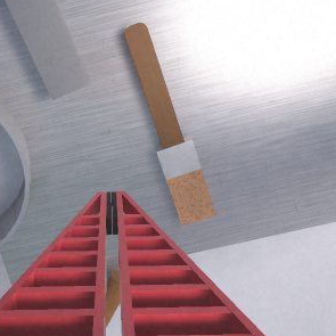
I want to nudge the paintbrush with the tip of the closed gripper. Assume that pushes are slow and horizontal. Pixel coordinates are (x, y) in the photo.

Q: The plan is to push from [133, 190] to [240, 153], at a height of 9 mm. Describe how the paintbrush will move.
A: It slides, and turns counterclockwise by about 40° (seen from above).
